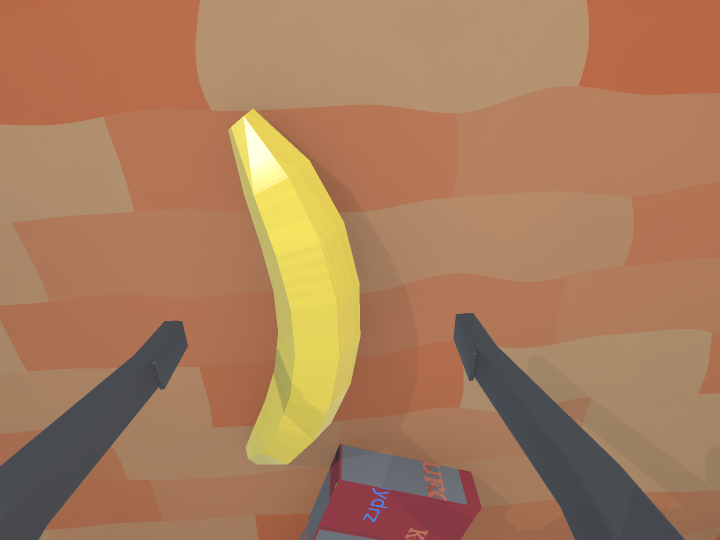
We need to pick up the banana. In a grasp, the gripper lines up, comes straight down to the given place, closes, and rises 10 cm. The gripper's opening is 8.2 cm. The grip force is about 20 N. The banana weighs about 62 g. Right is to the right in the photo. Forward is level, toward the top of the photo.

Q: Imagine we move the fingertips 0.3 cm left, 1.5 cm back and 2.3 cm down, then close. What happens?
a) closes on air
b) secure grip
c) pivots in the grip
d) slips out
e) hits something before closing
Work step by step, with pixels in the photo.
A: Open fingertips: (204, 331) and (427, 325)
Their height above the table: 1.0 cm
Way in: clear.
The fingers overlap it by 1.6 cm from their tips.
Width at the pads: 3.0 cm
Once gripped, the pads press on it about 5° from head-on.
Weight: about 62 g
Center of mass: (302, 332), 0.6 cm horizontally from the middle of where it's gripped
The pads can hold that.
Answer: b

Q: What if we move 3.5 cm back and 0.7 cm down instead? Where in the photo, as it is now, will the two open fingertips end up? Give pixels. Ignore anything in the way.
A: (209, 406) and (440, 399)

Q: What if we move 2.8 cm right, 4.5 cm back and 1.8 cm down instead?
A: (294, 403) and (504, 397)

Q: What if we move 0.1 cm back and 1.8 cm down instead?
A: (203, 305) and (442, 299)

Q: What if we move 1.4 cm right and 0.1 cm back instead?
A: (231, 334) and (498, 327)

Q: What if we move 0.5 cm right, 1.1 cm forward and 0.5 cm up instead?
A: (191, 311) and (479, 304)

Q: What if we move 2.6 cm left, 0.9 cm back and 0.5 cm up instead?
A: (97, 368) and (370, 360)
